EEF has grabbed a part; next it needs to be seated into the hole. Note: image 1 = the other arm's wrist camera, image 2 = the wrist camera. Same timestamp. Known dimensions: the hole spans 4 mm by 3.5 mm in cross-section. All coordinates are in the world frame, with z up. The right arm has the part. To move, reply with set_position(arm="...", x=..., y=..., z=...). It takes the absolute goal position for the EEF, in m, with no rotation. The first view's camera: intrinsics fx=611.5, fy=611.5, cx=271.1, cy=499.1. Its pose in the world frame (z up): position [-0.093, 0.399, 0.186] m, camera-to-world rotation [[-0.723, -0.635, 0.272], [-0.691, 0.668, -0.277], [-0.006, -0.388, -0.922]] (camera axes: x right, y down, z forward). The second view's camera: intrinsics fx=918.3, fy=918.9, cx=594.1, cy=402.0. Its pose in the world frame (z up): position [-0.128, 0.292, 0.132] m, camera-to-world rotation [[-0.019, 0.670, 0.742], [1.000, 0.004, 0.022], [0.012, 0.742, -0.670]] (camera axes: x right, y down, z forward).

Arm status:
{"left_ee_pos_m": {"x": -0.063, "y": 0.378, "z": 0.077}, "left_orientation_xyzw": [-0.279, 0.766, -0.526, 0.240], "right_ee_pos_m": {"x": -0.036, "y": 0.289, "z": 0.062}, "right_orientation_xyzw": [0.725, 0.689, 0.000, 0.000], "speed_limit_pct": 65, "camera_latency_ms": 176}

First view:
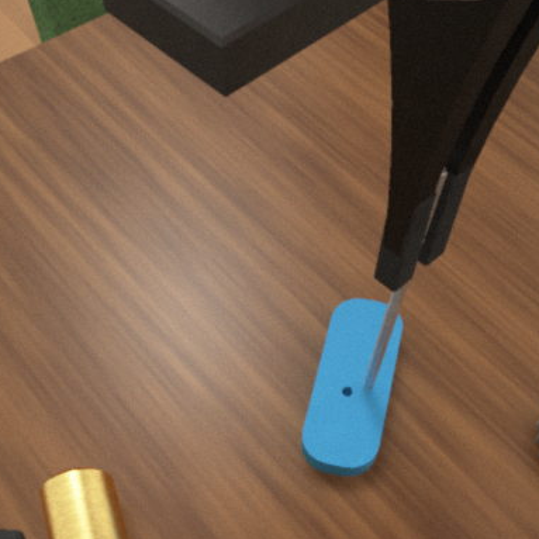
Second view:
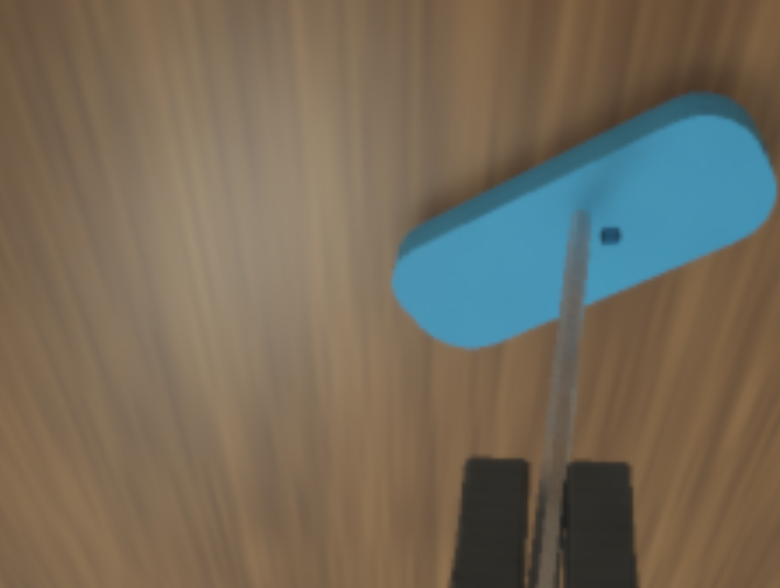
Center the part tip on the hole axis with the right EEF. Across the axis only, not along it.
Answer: set_position(arm="right", x=-0.032, y=0.294, z=0.062)
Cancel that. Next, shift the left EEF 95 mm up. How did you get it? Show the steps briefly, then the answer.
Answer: Now at {"x": -0.063, "y": 0.378, "z": 0.077}
Move by {"x": 0.000, "y": 0.000, "z": 0.095}
x: -0.063 + 0.000 = -0.063
y: 0.378 + 0.000 = 0.378
z: 0.077 + 0.095 = 0.172
Answer: set_position(arm="left", x=-0.063, y=0.378, z=0.172)
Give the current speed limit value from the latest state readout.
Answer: 65%
